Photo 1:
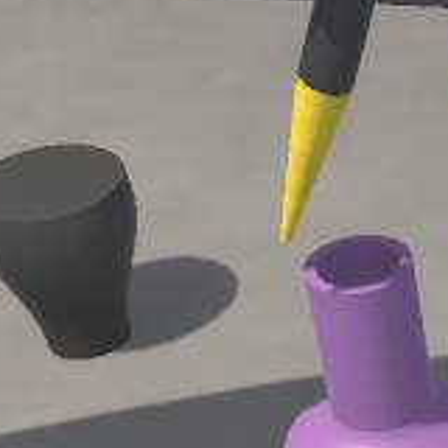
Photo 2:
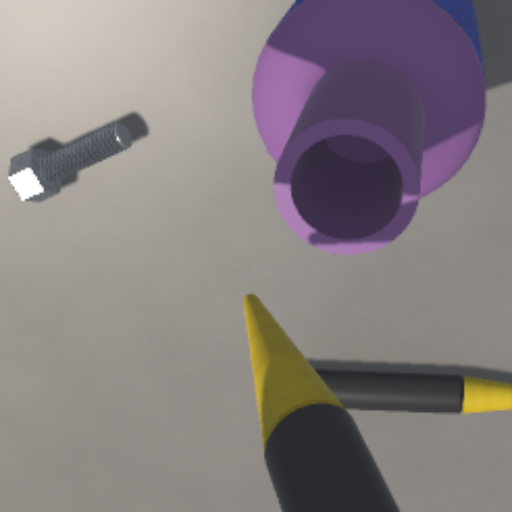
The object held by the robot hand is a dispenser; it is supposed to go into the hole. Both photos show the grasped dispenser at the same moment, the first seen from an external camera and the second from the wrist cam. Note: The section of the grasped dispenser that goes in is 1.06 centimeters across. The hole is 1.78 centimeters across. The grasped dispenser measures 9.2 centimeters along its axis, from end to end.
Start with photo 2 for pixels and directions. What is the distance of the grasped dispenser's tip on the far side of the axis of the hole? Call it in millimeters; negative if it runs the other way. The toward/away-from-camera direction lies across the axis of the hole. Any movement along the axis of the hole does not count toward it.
15

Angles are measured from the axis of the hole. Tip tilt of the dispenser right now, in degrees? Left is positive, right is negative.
+21°

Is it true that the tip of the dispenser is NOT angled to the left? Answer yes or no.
no

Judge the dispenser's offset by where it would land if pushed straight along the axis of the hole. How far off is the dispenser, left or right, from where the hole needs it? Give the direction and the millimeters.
9 mm left

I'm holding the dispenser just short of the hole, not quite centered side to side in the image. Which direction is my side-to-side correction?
Rightward.
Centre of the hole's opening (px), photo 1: [357, 263]
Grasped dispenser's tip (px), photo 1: [285, 239]
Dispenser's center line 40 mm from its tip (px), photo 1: [330, 59]
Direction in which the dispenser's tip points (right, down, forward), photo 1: [-0.32, 0.79, 0.53]
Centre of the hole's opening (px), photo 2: [346, 188]
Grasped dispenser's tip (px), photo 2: [250, 300]
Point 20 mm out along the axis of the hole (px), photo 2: [332, 242]
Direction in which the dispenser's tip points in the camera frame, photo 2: [-0.37, -0.26, 0.89]
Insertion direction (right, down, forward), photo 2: [0.00, -0.27, 0.96]
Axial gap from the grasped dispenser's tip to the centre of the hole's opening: 15 mm
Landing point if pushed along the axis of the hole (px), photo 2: [268, 254]
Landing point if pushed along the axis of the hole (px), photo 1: [298, 302]

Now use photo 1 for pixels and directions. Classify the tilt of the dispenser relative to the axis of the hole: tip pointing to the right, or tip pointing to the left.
Left

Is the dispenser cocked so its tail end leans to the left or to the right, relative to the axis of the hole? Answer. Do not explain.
Right

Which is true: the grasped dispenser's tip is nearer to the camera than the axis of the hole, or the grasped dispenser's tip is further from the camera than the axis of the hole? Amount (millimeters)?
Nearer, 11 mm

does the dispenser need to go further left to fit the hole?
no

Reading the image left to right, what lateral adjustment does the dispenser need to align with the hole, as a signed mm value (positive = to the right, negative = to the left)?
+13 mm
